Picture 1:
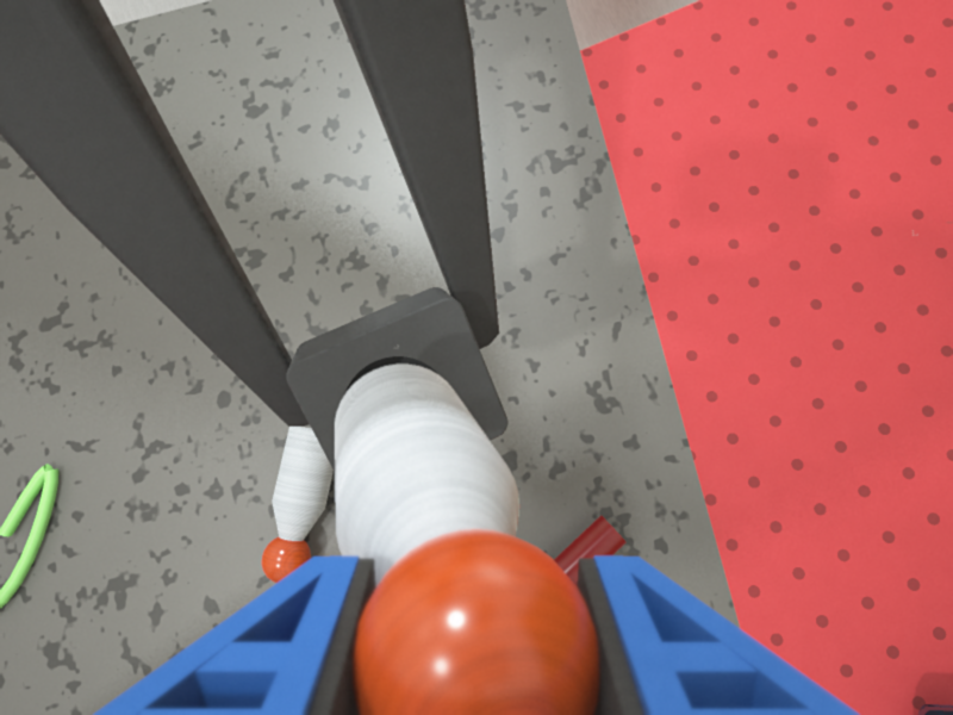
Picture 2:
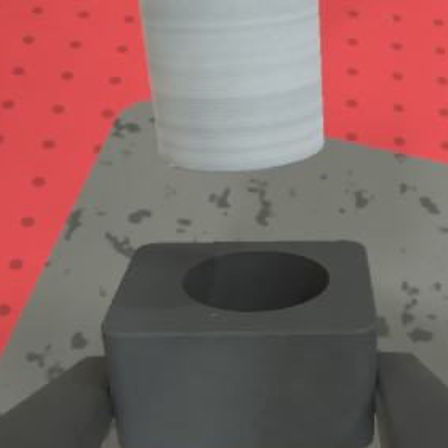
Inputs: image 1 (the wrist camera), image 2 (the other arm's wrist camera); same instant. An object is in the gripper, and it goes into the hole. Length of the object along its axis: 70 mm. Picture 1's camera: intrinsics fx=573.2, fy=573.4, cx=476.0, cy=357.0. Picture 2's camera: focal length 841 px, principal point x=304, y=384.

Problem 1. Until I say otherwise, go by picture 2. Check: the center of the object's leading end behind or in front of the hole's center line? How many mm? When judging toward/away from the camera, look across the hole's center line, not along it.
in front, 4.1 mm
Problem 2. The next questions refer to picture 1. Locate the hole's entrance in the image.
x=397, y=408
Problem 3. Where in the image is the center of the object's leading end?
x=400, y=425
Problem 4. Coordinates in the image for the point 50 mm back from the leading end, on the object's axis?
x=455, y=591
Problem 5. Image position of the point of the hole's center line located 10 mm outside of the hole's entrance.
x=400, y=423
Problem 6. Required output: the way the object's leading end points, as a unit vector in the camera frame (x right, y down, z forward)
[-0.24, -0.23, 0.94]
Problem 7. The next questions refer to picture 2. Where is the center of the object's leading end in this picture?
x=242, y=150
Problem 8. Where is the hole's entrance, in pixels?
x=256, y=279
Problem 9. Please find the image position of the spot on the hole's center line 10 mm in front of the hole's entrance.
x=253, y=220
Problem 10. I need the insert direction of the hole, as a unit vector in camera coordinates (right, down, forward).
[0.01, 0.85, 0.52]
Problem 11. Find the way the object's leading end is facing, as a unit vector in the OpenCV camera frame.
[0.05, 0.86, 0.51]
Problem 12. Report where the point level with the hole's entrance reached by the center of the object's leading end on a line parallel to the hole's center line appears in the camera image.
x=249, y=290
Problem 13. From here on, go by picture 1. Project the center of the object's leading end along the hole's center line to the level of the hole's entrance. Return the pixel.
x=392, y=390
